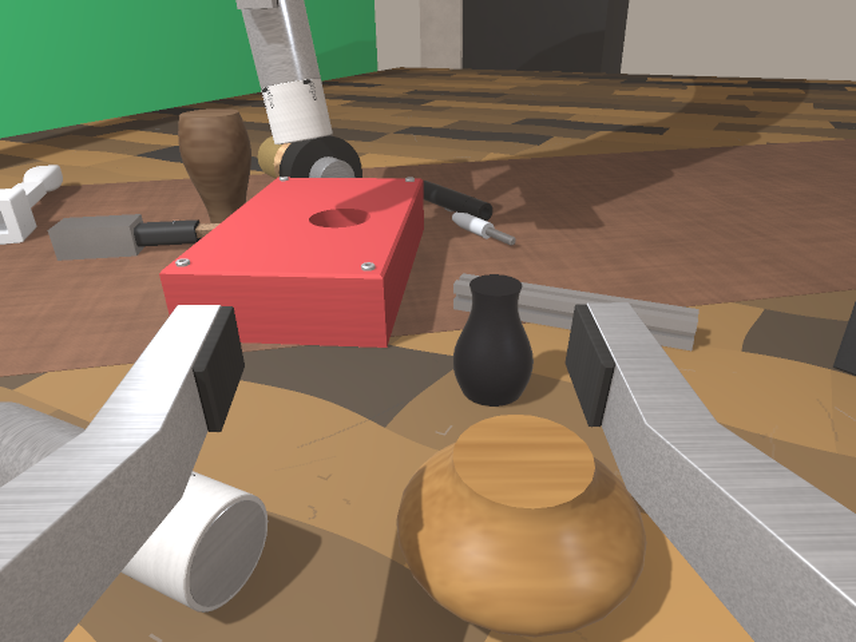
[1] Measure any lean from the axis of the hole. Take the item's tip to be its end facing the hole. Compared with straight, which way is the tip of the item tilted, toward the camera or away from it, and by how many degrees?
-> Toward the camera, 9°
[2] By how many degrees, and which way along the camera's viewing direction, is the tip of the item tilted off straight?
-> 9° toward the camera
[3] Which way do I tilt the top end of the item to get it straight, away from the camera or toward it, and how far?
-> Toward the camera, 9 degrees
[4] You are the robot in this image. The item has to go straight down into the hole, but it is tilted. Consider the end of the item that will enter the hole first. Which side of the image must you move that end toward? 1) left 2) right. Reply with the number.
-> 1
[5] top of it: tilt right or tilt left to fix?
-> right
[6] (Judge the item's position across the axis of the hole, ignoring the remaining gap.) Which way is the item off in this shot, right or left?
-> It's off to the left.
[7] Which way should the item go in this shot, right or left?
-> It should go right.
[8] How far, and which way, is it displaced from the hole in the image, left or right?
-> 10.3 mm left
